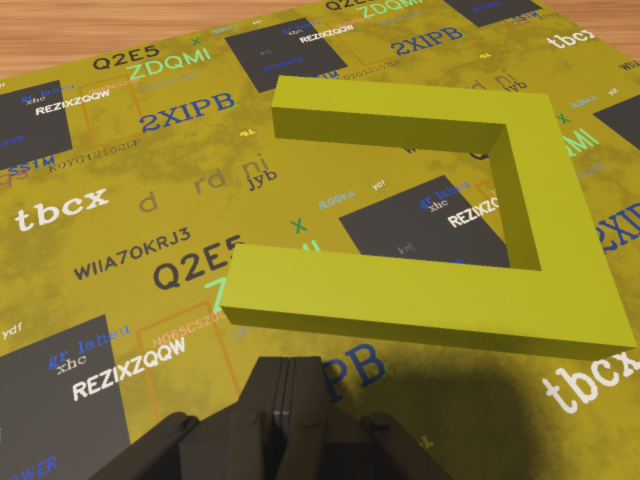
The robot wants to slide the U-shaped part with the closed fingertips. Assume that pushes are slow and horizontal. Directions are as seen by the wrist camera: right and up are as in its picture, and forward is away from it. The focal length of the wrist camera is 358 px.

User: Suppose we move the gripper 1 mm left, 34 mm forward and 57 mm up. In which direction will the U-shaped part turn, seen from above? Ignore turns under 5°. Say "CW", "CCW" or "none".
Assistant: CW

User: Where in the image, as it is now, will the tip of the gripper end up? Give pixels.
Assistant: (294, 214)

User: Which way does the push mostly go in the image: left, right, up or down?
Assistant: up

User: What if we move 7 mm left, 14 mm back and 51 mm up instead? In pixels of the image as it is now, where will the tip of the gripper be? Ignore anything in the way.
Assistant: (259, 221)
